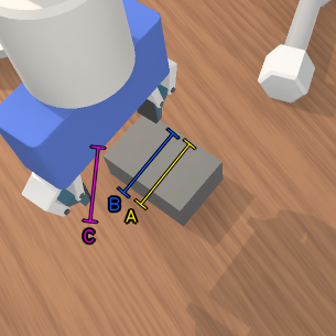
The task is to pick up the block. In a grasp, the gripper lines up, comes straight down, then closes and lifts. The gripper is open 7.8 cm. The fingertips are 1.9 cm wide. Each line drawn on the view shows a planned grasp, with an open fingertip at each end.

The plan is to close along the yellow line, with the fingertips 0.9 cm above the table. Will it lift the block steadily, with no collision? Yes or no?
Yes
